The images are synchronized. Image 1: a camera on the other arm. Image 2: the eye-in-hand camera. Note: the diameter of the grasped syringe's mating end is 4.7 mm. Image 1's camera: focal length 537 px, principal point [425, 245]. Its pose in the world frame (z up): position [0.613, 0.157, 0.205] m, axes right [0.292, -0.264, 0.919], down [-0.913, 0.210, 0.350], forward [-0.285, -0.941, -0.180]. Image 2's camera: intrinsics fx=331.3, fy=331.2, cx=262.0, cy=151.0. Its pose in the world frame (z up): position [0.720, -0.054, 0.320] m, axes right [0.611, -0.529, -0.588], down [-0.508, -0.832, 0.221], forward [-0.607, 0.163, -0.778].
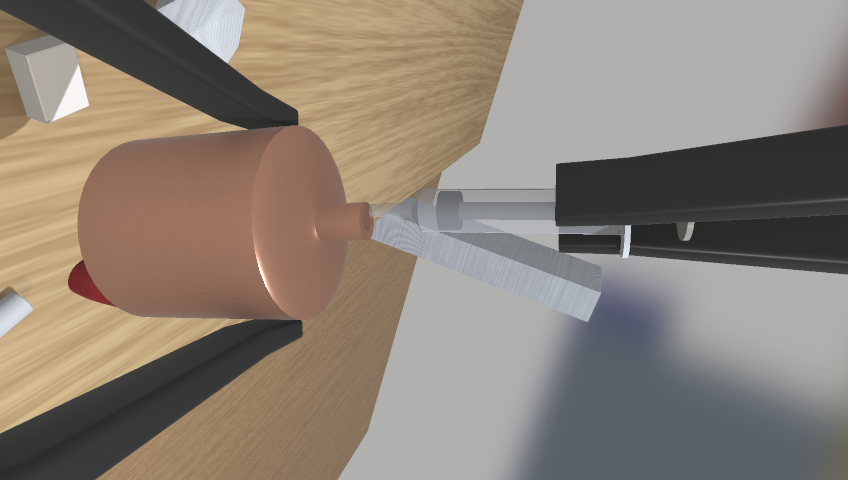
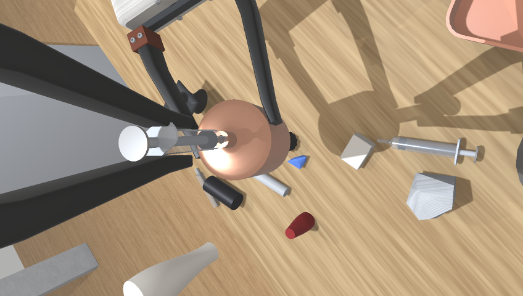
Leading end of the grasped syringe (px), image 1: [371, 210]
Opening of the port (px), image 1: [366, 221]
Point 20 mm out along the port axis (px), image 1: [429, 218]
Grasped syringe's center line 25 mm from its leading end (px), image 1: [450, 210]
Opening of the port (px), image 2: [221, 139]
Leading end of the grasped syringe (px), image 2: [225, 139]
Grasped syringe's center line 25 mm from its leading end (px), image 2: [207, 139]
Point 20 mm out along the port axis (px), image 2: [207, 138]
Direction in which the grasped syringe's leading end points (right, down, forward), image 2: [0.34, -0.06, 0.94]
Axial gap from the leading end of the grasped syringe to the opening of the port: 1.0 mm
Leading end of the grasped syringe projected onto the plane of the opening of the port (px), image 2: [225, 139]
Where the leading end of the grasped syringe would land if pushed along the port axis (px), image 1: [368, 210]

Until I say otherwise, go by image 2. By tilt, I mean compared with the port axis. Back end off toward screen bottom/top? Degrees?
Toward screen bottom, 3°

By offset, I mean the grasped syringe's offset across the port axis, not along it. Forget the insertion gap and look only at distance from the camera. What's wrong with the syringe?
Too close to the camera.

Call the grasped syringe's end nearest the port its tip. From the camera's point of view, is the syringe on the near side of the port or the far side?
The near side.

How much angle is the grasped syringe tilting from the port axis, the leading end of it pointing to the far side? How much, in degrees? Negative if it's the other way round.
-1

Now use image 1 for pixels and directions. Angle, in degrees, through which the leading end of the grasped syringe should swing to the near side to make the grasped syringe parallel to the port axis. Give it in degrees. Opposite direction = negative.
-2

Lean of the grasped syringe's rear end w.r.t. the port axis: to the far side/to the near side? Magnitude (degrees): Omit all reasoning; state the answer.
2° to the far side

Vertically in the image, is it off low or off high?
High

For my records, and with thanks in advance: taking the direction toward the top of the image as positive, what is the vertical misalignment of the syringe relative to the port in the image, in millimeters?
+3.3 mm
